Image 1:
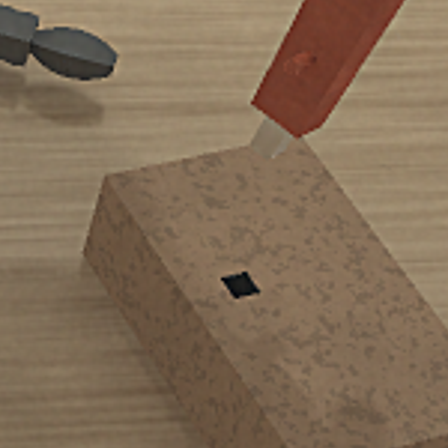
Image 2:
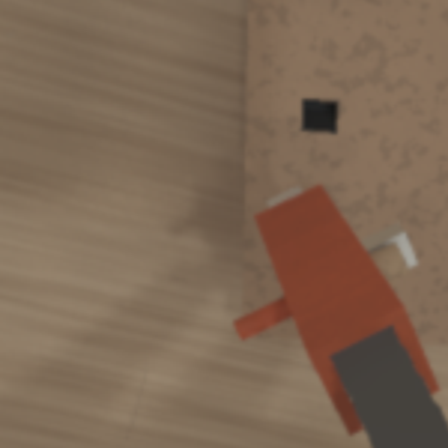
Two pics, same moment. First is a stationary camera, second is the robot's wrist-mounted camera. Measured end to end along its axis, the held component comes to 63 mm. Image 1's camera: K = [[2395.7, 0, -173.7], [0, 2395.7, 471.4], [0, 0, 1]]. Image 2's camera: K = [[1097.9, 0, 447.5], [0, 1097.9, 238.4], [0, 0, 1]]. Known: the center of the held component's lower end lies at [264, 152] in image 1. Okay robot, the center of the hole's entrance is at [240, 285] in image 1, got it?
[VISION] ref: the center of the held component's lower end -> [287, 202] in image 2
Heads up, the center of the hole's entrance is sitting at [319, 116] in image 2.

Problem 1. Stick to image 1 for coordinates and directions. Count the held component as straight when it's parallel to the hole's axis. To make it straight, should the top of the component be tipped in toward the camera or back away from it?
It should be tipped 13 degrees in toward the camera.

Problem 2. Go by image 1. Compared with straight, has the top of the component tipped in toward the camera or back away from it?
It has tipped 13 degrees back away from the camera.

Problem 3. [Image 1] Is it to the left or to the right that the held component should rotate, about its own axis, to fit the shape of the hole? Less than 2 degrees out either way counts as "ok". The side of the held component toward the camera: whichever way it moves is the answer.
Left

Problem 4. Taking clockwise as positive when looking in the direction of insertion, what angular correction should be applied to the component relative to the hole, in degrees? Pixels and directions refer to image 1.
24°

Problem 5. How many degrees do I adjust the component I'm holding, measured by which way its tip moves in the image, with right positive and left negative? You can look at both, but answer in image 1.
10°

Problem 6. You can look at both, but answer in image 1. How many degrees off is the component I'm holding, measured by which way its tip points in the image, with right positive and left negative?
-10°
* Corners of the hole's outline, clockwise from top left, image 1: [221, 278], [246, 272], [260, 292], [235, 298]
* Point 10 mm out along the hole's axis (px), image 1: [257, 237]
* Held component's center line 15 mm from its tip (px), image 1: [314, 66]
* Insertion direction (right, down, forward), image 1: [-0.12, 0.64, 0.76]
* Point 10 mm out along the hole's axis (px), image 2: [318, 150]
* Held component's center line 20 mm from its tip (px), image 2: [338, 299]
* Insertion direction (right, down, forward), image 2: [-0.08, -0.51, 0.86]
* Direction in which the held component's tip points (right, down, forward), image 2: [-0.35, -0.47, 0.81]
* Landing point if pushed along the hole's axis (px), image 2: [297, 103]
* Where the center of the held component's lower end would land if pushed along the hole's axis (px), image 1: [218, 281]

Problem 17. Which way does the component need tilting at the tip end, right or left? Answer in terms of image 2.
Right

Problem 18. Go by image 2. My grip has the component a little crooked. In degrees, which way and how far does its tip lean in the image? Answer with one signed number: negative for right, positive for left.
16°
